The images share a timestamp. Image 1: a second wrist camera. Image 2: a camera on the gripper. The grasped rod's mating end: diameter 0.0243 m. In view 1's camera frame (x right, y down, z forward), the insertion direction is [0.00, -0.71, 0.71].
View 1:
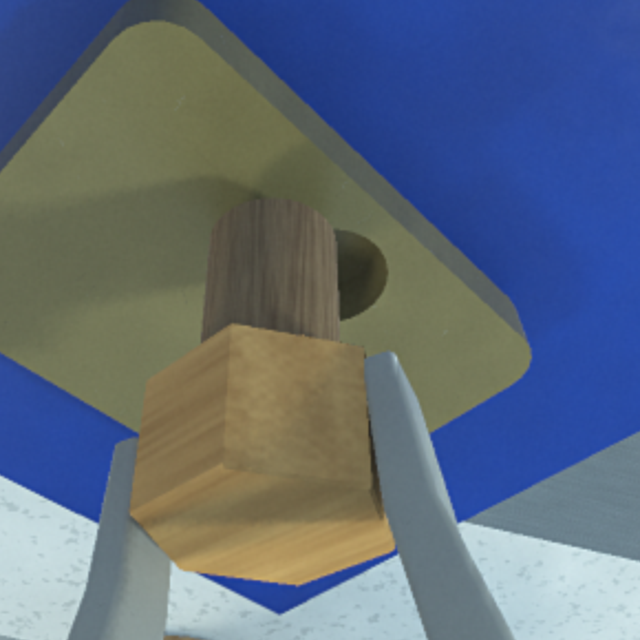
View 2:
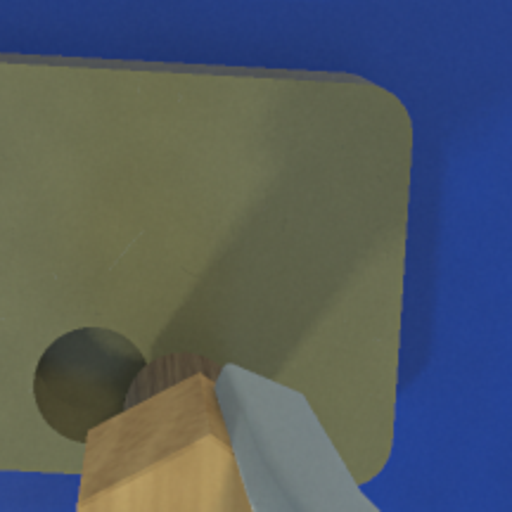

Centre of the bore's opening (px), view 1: (329, 278)
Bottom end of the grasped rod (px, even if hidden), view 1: (272, 239)
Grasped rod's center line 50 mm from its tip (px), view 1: (267, 465)
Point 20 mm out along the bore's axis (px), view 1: (337, 343)
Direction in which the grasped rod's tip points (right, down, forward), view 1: [0.04, -0.81, 0.59]
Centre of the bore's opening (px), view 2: (92, 385)
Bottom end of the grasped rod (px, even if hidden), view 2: (184, 412)
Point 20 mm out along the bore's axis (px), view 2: (93, 441)
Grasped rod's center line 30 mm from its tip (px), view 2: (192, 483)
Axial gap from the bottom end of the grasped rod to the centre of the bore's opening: 5.6 mm
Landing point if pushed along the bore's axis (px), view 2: (180, 397)
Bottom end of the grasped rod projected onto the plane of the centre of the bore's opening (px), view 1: (271, 222)

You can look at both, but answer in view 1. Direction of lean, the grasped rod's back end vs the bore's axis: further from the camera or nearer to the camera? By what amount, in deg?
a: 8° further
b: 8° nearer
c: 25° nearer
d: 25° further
a

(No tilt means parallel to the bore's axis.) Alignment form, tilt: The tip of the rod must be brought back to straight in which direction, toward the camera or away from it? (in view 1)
The tip must be brought back 8° away from the camera.

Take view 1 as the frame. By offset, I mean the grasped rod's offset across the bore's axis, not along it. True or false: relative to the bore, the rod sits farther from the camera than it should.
False

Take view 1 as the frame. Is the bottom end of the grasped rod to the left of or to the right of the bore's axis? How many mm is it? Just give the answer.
Left, 10.6 mm

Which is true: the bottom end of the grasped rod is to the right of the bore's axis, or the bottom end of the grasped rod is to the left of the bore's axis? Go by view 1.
Left

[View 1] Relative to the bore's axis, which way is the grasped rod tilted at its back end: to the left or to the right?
Left

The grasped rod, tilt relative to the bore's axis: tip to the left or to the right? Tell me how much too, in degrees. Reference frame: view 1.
Right, 3°
